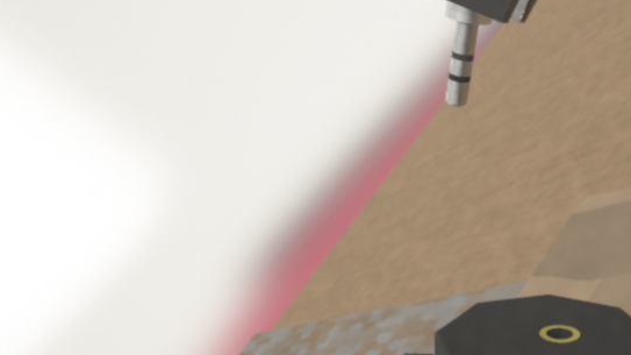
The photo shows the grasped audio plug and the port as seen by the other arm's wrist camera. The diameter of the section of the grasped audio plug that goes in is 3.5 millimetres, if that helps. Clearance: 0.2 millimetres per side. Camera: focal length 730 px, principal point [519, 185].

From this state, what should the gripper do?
Swing the grasped audio plug's back end 9° left and 10° away from the camera, pivoting on its tip. Move the grasped audio plug 16.2 mm right and 23.4 mm toward the camera. Then guide it straight in.
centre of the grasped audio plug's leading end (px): [455, 104]
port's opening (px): [559, 333]
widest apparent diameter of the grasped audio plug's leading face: 15 px
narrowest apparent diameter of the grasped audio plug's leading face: 4 px
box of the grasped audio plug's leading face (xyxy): [448, 101, 463, 106]
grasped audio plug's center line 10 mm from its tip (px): [464, 44]
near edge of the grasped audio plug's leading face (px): [455, 106]
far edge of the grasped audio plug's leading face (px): [456, 102]
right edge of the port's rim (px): [573, 334]
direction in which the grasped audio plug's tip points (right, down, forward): [-0.17, 0.91, 0.38]
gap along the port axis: 29.6 mm
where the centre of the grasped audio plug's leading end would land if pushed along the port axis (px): [456, 275]
